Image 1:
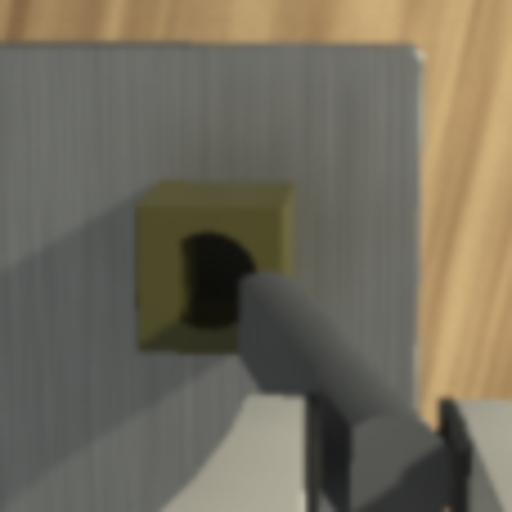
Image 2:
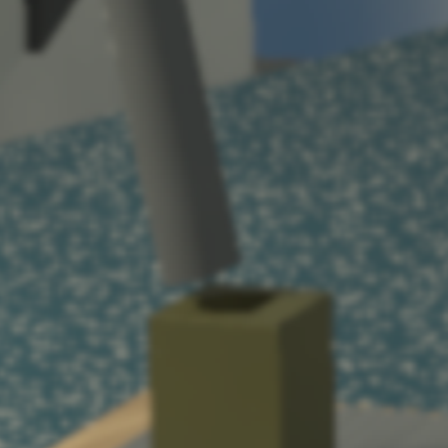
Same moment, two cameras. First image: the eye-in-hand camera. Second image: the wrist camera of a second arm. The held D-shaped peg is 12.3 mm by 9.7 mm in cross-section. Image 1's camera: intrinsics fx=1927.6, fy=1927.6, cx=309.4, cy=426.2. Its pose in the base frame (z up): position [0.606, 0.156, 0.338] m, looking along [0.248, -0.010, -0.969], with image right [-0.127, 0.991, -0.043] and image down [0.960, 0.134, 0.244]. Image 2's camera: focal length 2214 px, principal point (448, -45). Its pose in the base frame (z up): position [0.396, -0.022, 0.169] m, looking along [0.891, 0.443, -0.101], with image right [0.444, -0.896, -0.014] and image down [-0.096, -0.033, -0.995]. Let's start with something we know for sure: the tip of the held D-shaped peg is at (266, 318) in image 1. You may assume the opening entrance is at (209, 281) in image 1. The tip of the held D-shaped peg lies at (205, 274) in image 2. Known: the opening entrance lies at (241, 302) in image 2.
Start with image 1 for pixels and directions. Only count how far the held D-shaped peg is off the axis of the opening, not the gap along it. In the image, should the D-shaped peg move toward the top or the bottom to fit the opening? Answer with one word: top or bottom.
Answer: top
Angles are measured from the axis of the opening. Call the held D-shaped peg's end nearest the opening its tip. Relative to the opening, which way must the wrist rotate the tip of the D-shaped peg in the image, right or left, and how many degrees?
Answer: Right, 12 degrees
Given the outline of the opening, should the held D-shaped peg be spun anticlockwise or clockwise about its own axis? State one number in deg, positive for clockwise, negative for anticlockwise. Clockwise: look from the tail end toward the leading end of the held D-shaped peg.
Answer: -1
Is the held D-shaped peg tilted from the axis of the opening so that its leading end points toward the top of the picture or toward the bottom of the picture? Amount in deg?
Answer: 0°
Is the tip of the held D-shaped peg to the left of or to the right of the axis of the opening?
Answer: Right
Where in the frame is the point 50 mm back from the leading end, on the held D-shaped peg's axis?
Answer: (333, 407)
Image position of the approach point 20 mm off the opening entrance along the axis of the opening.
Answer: (193, 310)
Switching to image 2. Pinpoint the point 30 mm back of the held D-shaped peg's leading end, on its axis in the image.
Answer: (160, 67)
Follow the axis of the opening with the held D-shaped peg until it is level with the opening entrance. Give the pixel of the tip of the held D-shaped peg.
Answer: (205, 291)
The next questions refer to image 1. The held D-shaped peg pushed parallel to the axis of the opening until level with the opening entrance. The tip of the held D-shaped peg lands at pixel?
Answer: (267, 314)
